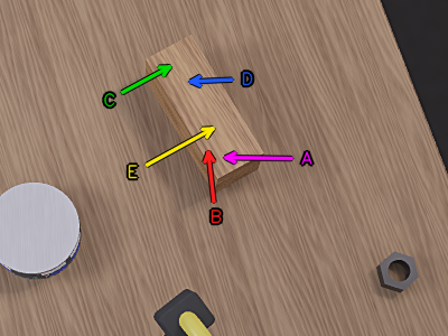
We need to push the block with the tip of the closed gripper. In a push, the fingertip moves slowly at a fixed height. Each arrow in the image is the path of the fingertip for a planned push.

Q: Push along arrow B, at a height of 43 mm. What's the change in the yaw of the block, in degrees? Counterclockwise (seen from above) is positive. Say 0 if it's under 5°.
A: 11
